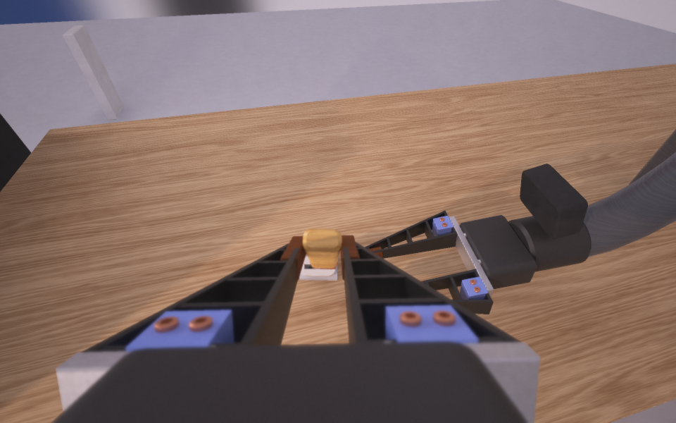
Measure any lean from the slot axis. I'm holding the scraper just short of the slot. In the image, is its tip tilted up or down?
Down

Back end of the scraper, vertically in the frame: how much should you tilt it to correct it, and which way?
2.8°, down

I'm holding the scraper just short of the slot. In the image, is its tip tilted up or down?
Down

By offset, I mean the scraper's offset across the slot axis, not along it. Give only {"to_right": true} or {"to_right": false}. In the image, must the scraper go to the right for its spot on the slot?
{"to_right": false}

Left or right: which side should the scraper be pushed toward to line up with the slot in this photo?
left

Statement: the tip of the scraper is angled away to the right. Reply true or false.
false

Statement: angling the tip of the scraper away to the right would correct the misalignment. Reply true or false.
true

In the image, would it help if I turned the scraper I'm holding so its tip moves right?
Yes

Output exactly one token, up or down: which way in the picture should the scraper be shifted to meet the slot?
up

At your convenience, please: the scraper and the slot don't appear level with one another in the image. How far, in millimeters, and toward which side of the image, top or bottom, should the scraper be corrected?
Toward the top, 3 mm

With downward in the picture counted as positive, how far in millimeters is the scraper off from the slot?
+3 mm
